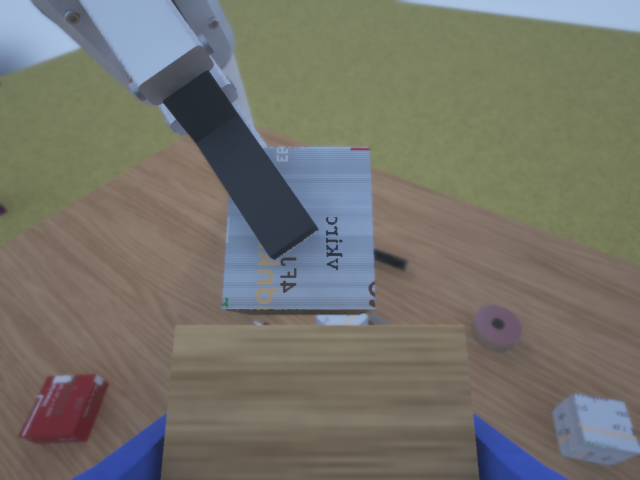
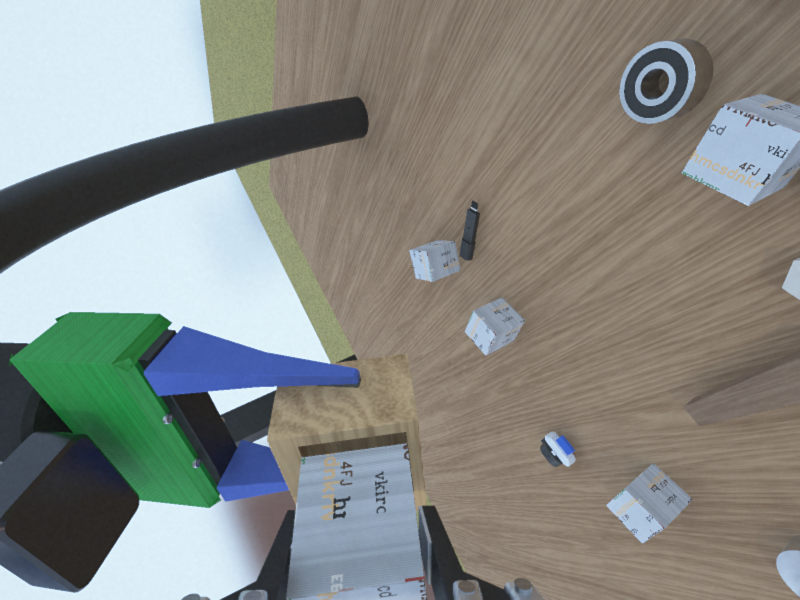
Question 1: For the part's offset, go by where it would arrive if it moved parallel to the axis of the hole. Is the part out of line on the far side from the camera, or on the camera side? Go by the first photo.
On the far side from the camera, 1 mm.
